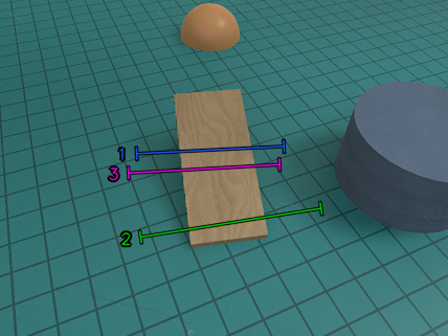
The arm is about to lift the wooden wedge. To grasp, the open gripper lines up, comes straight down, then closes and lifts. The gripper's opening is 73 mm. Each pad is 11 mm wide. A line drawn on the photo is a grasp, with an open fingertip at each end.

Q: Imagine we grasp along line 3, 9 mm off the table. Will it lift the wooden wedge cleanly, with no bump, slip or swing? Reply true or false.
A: true
